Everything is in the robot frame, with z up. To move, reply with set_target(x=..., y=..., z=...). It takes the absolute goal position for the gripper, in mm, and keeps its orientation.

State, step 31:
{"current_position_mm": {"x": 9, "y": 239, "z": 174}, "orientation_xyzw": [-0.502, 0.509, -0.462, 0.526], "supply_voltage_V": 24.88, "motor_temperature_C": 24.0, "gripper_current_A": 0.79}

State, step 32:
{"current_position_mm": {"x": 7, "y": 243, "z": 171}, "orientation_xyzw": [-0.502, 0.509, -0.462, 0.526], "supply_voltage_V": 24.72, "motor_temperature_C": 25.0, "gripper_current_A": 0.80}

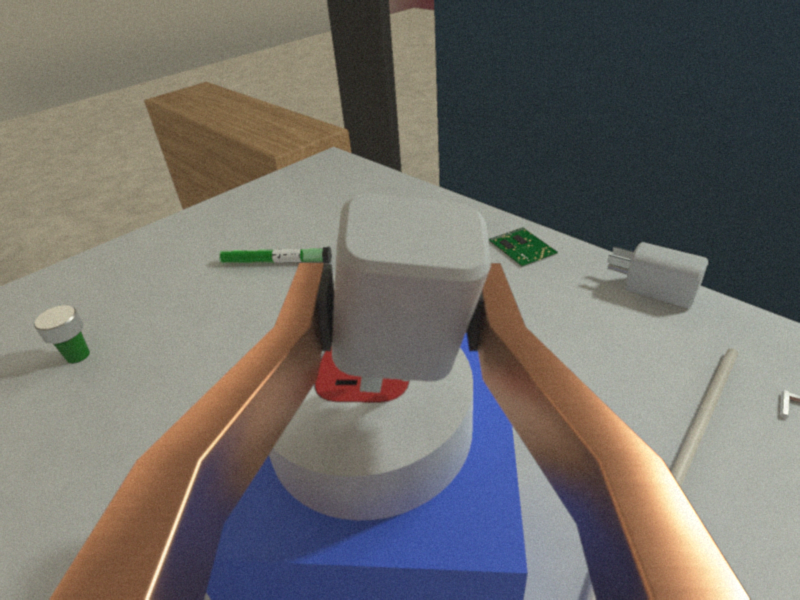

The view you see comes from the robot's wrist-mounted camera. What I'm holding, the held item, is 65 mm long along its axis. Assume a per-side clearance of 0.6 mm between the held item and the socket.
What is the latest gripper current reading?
0.80 A

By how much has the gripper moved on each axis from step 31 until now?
{"x": -2, "y": 4, "z": -3}

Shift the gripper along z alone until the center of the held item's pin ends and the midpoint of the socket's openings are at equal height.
set_target(x=7, y=243, z=163)
